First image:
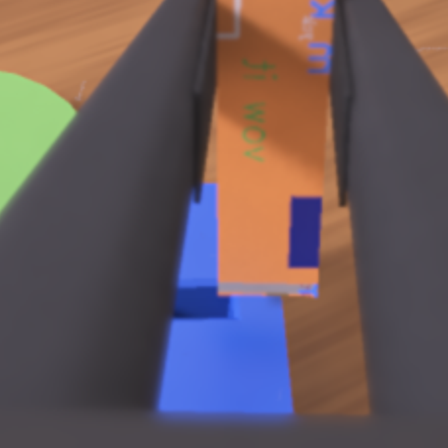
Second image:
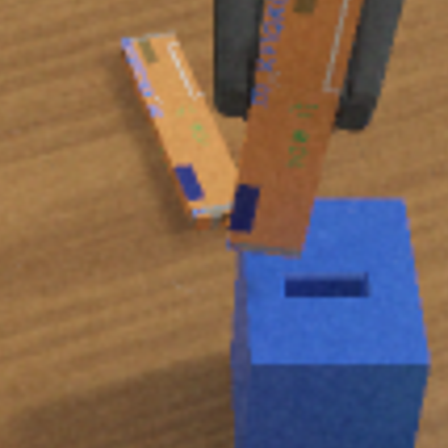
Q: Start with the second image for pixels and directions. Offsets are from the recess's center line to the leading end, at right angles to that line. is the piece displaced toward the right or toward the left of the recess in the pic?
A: toward the left

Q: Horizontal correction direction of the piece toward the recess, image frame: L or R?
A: R

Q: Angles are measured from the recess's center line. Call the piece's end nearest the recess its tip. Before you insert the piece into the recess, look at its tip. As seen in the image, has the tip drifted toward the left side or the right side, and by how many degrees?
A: The left side, 4 degrees

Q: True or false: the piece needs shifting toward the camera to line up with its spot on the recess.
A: True

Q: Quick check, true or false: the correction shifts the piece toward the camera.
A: True

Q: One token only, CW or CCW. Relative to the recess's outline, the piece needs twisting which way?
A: CCW

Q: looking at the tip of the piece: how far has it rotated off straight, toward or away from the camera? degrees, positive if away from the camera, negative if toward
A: +11°

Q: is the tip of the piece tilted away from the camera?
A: yes

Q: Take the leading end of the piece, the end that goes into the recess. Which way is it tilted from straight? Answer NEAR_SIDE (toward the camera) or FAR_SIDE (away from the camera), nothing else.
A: FAR_SIDE
